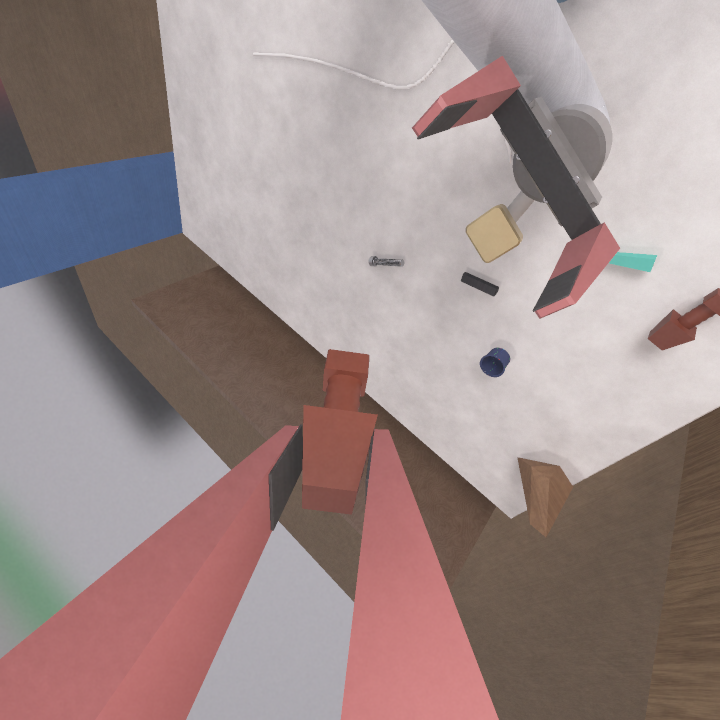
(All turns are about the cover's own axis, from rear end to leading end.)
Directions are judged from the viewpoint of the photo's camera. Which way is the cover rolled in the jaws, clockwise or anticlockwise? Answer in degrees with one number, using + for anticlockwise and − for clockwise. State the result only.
-8
